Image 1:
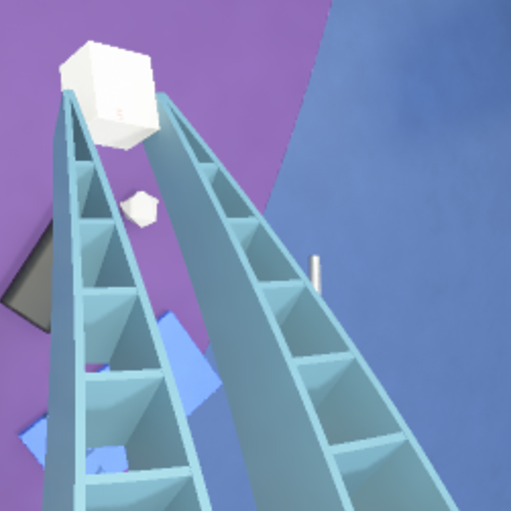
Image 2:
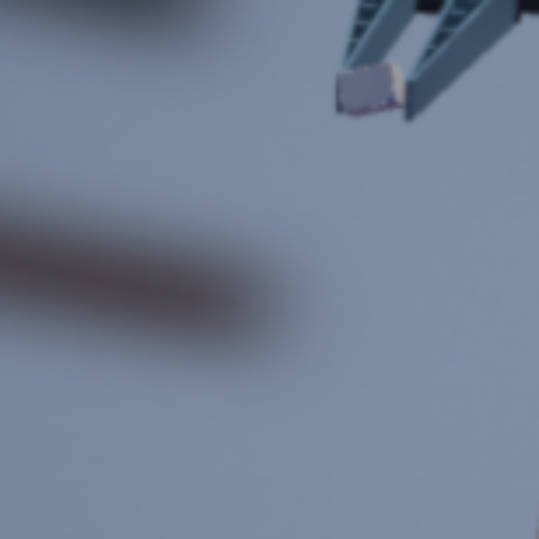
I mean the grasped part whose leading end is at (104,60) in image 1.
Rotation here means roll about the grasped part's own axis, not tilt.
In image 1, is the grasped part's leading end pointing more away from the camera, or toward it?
Away
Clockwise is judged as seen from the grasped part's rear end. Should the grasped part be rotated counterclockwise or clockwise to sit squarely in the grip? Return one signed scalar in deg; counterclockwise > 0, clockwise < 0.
+18
